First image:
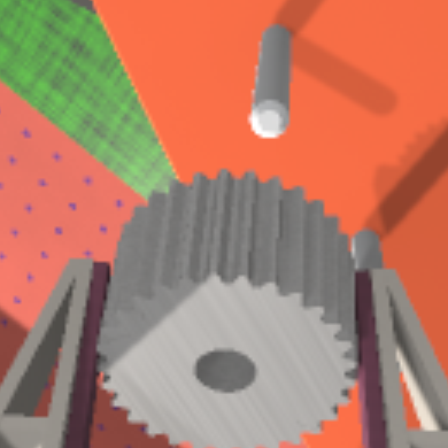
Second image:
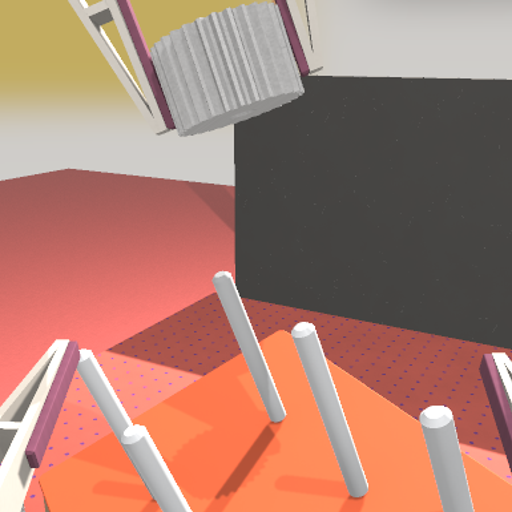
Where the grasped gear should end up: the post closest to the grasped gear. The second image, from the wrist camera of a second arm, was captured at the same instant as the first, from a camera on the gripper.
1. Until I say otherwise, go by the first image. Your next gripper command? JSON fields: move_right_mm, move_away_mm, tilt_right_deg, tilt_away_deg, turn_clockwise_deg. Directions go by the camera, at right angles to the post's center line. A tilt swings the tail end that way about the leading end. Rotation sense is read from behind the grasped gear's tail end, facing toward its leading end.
{"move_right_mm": 2.7, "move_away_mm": -2.4, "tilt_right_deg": -1, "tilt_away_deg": -19, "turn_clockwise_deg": 0}
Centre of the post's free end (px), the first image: (269, 121)
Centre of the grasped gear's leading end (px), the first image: (234, 263)
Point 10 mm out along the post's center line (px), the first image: (268, 139)
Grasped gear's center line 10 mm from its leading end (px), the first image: (229, 320)
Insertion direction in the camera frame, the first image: [0.08, -0.35, 0.93]
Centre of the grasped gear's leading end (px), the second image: (241, 114)
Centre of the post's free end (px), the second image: (301, 326)
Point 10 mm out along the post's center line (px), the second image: (290, 294)
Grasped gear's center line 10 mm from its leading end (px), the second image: (226, 68)
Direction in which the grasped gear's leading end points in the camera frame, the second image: [0.32, 0.93, 0.19]
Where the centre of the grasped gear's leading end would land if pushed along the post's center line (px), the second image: (310, 318)
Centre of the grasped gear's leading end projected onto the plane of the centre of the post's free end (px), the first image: (251, 133)

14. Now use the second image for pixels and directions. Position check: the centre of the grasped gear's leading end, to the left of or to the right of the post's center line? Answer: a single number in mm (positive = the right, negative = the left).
3

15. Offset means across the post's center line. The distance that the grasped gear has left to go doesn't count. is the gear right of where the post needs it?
yes

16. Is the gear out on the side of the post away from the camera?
Yes

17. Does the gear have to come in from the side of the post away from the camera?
Yes
